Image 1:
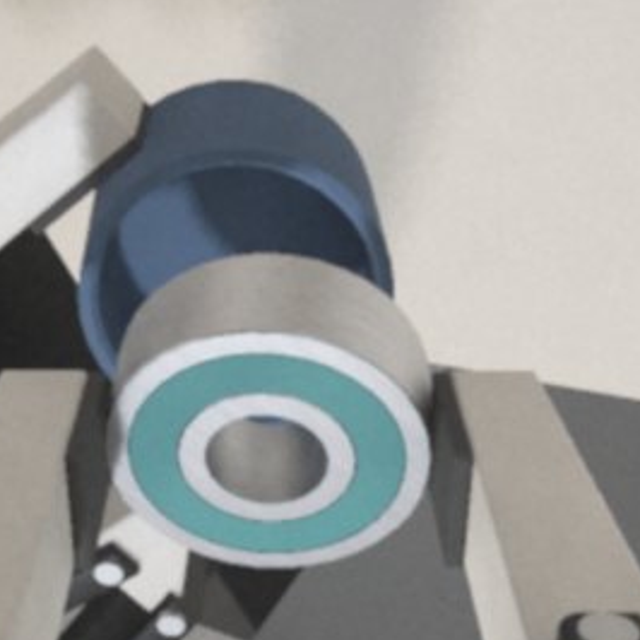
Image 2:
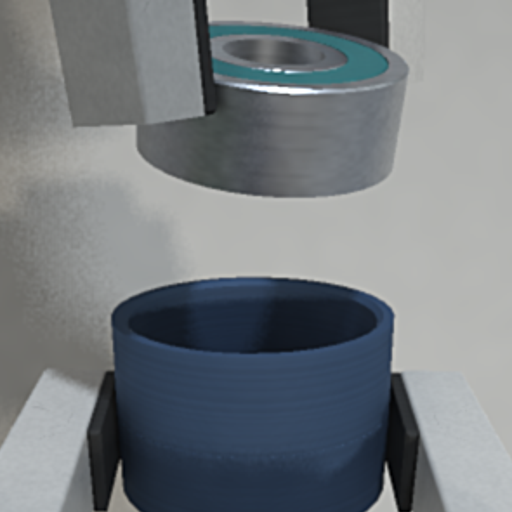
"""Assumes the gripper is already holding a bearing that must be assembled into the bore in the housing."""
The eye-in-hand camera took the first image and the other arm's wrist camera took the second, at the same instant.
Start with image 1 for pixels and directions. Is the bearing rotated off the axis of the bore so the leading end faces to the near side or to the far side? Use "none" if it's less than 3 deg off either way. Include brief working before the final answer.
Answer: If it were straight, the bearing would be seen about 30° from end-on
It's seen about 41° from end-on
Its rear end leans 41 - 30 = 11° to the far side, so its leading end points to the near side
=> near side
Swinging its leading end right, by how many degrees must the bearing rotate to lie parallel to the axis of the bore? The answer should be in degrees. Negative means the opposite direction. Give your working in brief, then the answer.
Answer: Leading end at (273, 382)
10 mm back along its center line: (268, 441)
If it were straight, that would be at (277, 428)
The difference has a component of 9.5 px left
At about 8.99 px/mm, that's 9.5 / 8.99 = 1.1 mm
Its rear end leans asin(1.1 / 10) = 6° that way, so its leading end points right
=> -6
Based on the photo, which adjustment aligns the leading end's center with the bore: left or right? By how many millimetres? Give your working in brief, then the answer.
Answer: Leading end at (273, 382), bore at (237, 302)
Gap along the axis ≈ 22.5 mm
Pushed straight in, it lands at (267, 296)
Its miss has a component of 30.1 px right
Scale that way ≈ 7.62 px/mm
Offset = 30.1 / 7.62 = 4.0 mm
=> 4.0 mm left
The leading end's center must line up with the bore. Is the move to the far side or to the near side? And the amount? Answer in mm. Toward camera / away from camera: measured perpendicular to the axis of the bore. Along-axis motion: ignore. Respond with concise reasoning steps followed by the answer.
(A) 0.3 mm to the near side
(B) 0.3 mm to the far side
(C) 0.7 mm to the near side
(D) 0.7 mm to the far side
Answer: Image 1: leading end at (273, 382), bore at (237, 302)
Image 2: leading end at (265, 149), bore at (252, 311)
Let g be the gap along the axis, d the offset away from image 1's camera, and s the offset to the right in image 1
s ≈ 3.9 mm
In image 1 it looks 9.4 mm out along the axis: 0.45 g + 0.89 d - 0.02 s = 9.4
In image 2 it looks 22.6 mm out along the axis: 0.96 g - 0.17 d + 0.22 s = 22.6
Solving: g = 22.5 mm, d = -0.7 mm
=> D
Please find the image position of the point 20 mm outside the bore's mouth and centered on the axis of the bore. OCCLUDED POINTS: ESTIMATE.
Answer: (240, 378)
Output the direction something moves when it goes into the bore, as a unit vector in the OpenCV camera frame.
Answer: [-0.04, -0.58, 0.81]
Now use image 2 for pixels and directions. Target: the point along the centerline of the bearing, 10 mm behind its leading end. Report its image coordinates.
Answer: (271, 76)
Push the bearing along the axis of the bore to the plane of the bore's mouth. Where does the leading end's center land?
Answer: (265, 305)
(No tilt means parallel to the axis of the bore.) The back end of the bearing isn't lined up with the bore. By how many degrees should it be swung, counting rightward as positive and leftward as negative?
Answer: -5°
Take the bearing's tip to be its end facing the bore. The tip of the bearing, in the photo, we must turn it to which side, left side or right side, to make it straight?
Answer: right
